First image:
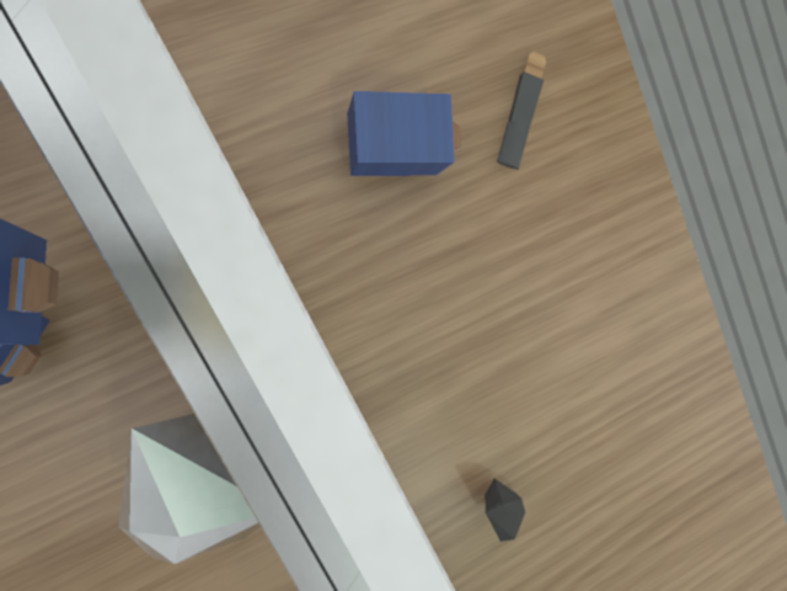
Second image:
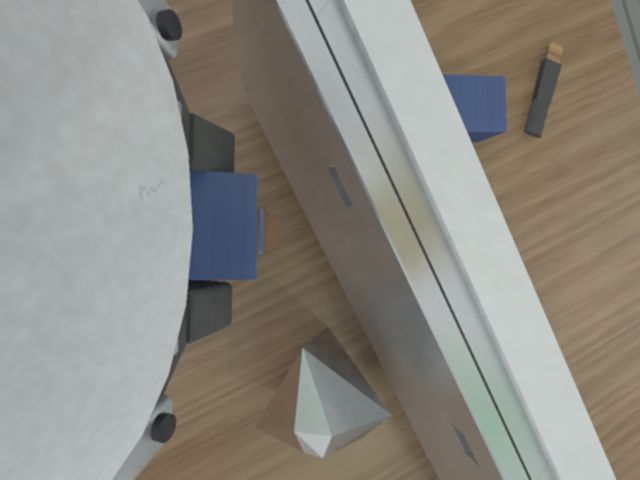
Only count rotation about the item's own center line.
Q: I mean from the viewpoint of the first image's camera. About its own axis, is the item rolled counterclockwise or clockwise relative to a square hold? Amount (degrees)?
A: Clockwise, 8°
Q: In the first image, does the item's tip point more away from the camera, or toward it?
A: Toward
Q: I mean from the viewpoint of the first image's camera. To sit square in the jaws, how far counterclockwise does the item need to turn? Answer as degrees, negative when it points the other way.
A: 8
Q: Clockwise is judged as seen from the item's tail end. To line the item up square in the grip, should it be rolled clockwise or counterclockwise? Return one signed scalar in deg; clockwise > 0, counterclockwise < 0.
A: 8
